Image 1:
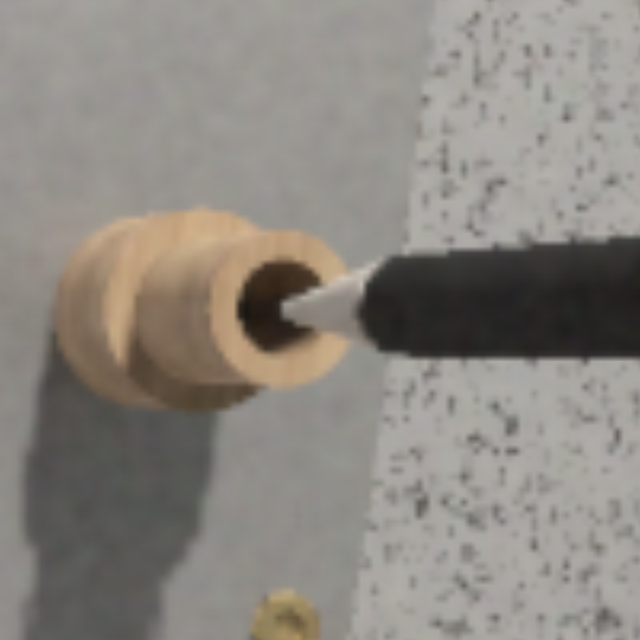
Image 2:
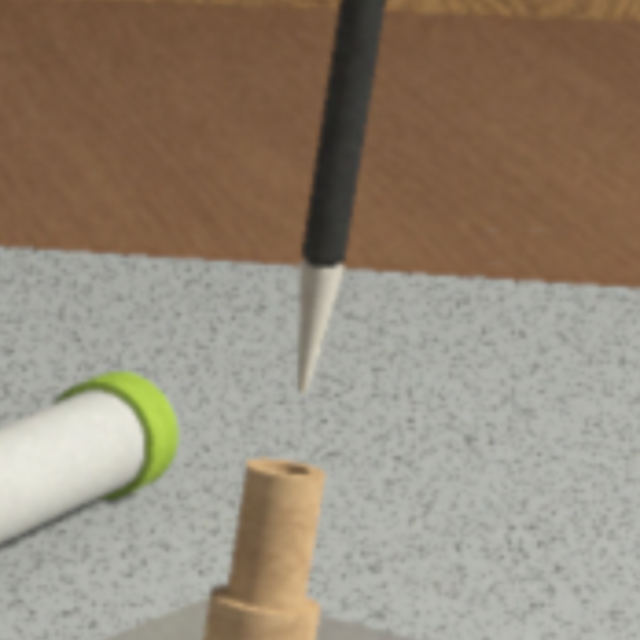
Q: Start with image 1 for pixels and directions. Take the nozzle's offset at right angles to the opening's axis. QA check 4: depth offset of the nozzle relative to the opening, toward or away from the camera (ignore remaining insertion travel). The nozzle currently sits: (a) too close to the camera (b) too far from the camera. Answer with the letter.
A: a
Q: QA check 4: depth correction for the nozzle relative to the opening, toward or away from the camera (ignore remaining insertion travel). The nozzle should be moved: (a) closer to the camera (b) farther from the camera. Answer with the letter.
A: b
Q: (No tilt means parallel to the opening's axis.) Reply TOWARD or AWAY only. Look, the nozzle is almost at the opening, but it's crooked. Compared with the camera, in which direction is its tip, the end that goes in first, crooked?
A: TOWARD
